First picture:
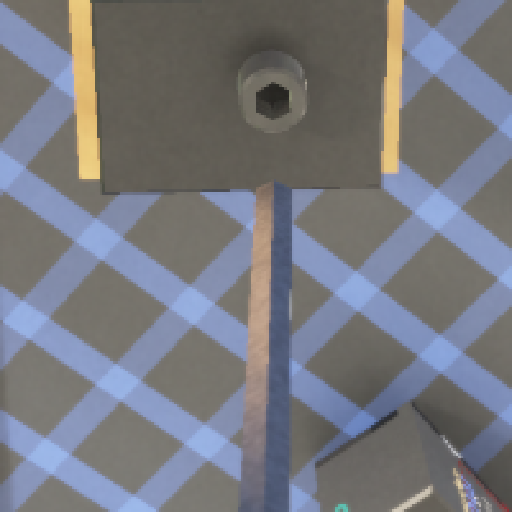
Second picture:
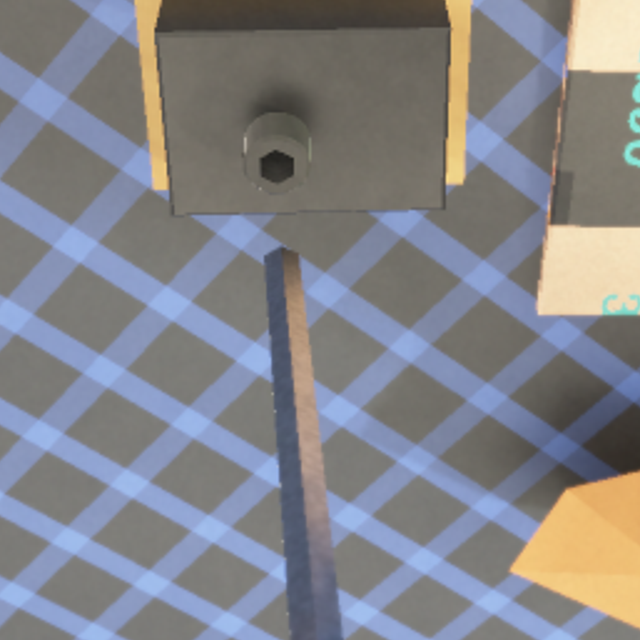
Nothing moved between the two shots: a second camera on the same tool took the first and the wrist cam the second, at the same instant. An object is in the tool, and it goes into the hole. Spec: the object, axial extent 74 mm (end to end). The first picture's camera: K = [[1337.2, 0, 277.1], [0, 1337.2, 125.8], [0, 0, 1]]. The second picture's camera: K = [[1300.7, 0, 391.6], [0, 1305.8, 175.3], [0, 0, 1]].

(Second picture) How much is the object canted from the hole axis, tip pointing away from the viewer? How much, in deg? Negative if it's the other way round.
4.6
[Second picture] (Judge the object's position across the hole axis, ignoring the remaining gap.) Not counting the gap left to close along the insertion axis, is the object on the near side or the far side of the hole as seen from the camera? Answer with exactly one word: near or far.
near
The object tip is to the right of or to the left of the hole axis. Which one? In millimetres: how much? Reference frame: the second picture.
1 mm right
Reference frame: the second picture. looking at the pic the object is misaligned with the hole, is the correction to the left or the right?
to the left
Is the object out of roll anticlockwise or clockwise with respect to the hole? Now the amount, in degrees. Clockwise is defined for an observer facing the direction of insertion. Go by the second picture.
0.6° anticlockwise
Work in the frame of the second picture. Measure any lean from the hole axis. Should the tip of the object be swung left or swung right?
It should be swung right.
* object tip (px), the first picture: (274, 196)
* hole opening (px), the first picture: (273, 101)
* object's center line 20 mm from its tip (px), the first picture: (269, 342)
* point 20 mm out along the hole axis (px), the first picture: (286, 194)
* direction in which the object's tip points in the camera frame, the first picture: [0.01, -0.46, 0.89]
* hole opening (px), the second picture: (276, 167)
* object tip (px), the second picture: (281, 262)
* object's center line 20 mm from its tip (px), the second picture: (294, 404)
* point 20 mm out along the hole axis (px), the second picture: (271, 288)
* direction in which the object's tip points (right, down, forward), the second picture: [-0.12, -0.45, 0.88]
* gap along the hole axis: 18 mm
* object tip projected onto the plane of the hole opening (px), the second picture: (285, 155)
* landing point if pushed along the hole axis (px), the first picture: (264, 114)
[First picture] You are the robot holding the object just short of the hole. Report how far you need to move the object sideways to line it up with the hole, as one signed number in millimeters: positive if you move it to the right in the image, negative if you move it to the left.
+1 mm
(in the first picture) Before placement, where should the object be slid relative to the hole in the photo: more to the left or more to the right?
It should be slid more to the right.
